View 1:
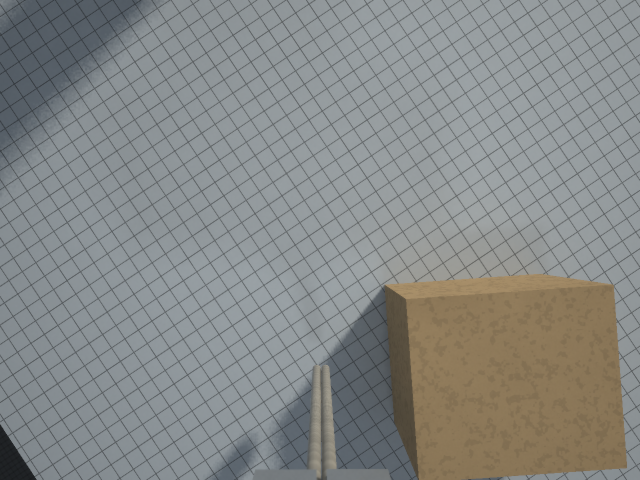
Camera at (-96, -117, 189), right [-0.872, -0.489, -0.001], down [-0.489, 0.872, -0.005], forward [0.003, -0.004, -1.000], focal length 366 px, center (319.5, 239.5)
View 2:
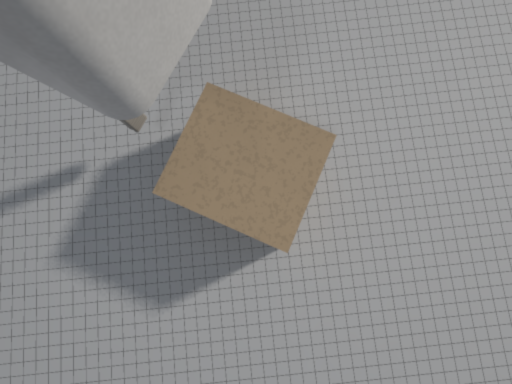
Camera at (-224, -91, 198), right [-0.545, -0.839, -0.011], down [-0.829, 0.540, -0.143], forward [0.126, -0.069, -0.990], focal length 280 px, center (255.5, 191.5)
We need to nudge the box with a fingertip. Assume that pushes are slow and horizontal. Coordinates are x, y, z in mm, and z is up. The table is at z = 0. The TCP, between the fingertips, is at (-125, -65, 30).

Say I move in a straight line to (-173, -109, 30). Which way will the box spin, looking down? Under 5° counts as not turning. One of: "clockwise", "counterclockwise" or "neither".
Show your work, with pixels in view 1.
The push goes from (321, 378) to (466, 343).
In view 1, it goes mostly right.
The center of mass is at (488, 363). Projected to the push's height, it's at (494, 367).
The push's line passes above the center of mass.
Pushing right, above the center of mass, turns it clockwise.
Answer: clockwise

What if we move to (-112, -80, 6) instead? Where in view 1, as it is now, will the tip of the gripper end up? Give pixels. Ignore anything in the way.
(312, 320)

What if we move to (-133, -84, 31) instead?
(357, 350)

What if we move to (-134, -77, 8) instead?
(347, 348)

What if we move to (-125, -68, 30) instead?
(323, 370)

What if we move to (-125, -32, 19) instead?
(285, 433)

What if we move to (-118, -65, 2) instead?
(307, 350)
